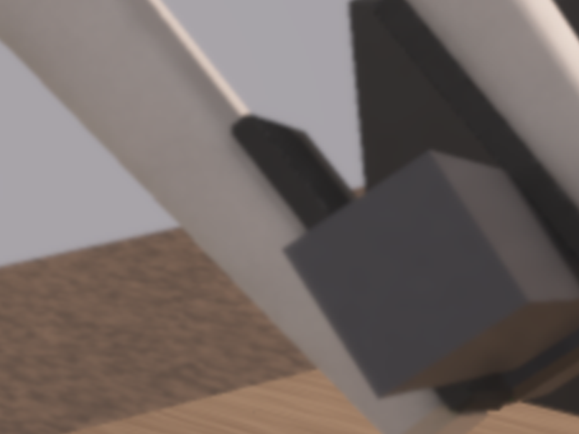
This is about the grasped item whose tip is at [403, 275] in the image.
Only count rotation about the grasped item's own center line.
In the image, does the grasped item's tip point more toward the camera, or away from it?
toward

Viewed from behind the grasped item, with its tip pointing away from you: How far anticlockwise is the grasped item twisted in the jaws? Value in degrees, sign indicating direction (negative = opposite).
6

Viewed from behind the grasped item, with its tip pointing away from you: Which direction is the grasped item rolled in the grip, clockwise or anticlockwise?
anticlockwise

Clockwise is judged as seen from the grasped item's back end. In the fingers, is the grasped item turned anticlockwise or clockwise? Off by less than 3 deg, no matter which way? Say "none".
anticlockwise
